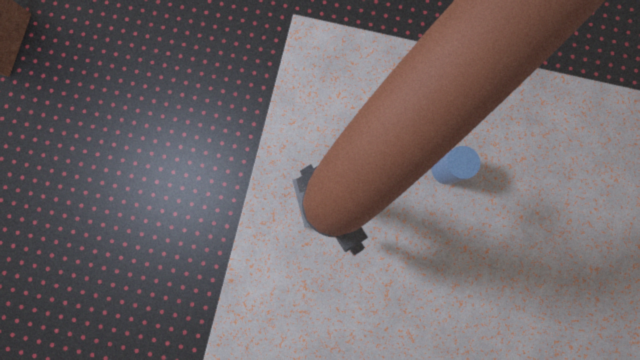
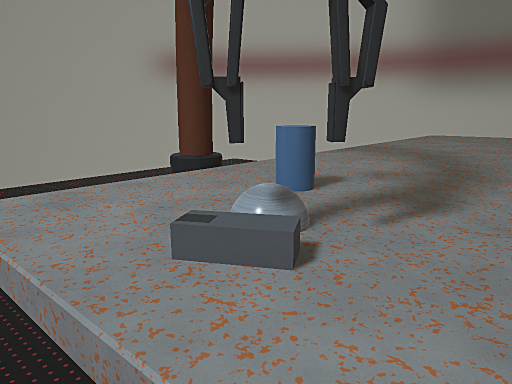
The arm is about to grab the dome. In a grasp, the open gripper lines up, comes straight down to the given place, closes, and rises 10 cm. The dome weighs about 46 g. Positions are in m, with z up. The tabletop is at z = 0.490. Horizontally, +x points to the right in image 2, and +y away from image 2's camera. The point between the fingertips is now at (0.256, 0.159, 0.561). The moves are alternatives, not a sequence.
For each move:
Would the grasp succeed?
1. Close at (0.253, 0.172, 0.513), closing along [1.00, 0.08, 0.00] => No
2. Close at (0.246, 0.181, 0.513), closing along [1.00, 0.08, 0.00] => No
